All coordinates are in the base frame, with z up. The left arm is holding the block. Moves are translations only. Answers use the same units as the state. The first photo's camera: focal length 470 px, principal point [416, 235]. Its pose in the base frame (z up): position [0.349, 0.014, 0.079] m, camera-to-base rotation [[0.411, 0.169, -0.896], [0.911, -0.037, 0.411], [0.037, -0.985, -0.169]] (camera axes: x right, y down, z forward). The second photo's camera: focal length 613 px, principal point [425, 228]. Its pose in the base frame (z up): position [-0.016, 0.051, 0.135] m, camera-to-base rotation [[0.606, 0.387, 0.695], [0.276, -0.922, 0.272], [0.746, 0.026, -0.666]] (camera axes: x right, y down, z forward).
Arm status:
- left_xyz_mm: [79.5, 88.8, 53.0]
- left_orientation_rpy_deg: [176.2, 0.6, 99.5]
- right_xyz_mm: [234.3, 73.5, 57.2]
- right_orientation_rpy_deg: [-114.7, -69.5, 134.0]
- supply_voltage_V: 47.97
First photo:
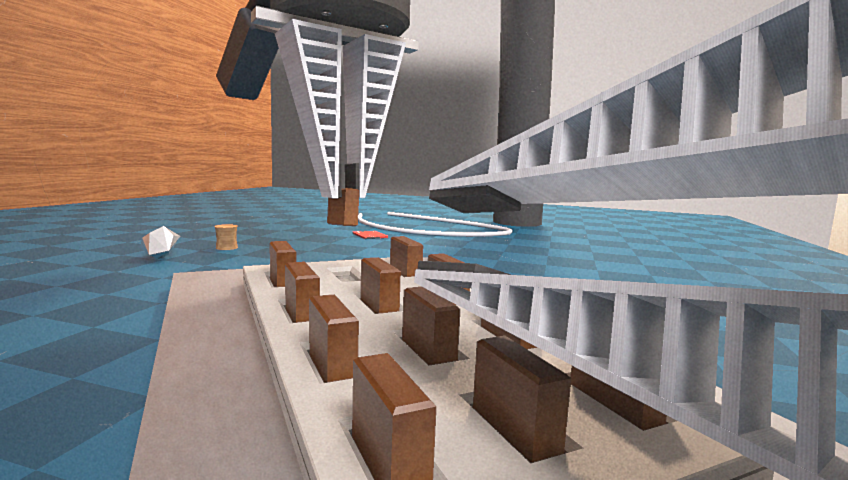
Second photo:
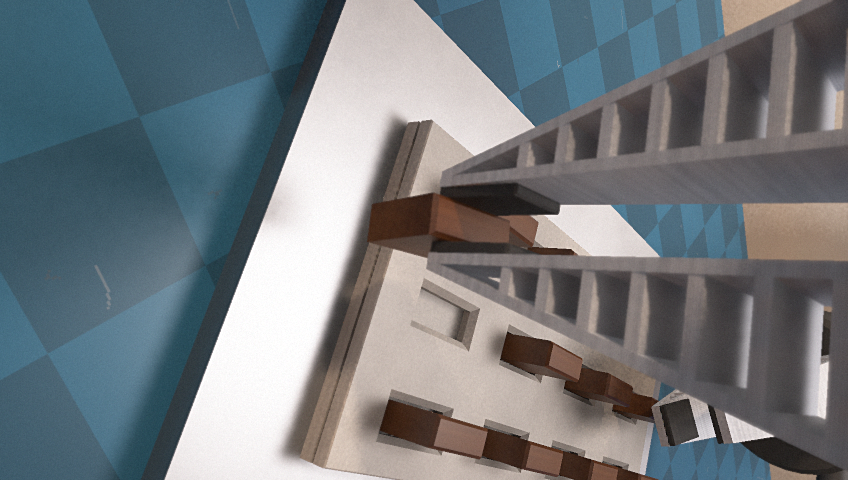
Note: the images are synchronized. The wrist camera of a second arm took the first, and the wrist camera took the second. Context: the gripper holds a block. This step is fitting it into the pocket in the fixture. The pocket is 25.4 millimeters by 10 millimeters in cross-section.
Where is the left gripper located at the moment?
[79.5, 88.8, 53.0]
